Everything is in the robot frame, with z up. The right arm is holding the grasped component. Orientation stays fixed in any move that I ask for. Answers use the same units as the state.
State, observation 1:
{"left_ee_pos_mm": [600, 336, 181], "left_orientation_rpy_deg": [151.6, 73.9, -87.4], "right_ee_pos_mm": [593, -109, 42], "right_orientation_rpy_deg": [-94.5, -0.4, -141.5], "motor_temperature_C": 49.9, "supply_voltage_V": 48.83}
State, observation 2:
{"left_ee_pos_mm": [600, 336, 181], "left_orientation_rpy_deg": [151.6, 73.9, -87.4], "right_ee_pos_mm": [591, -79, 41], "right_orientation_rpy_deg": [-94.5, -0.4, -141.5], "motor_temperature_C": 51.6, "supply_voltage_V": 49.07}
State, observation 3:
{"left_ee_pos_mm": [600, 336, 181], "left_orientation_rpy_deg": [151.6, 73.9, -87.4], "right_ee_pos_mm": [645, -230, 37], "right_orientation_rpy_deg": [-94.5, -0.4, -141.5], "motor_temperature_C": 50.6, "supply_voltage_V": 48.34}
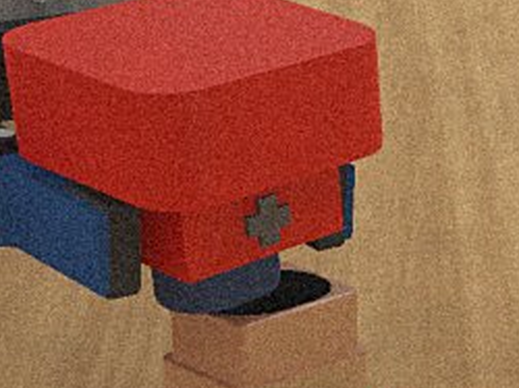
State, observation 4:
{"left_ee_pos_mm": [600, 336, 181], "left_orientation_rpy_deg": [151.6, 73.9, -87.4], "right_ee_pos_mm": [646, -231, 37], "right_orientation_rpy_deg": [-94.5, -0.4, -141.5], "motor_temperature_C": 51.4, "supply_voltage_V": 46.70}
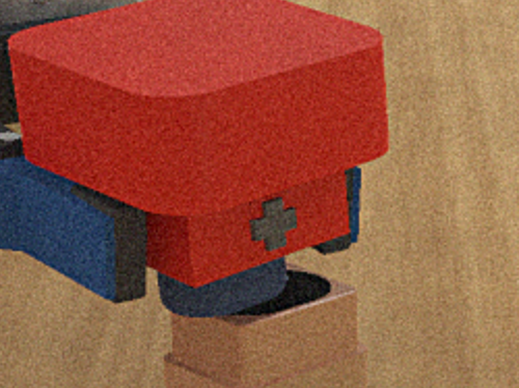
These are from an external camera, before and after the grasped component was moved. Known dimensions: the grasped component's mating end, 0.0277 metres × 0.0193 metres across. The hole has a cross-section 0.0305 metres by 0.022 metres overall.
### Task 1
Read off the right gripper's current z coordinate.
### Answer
37 mm

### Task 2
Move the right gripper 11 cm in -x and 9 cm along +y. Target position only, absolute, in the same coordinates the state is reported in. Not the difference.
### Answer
[536, -141, 37]

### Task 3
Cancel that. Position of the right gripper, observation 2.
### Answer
[591, -79, 41]
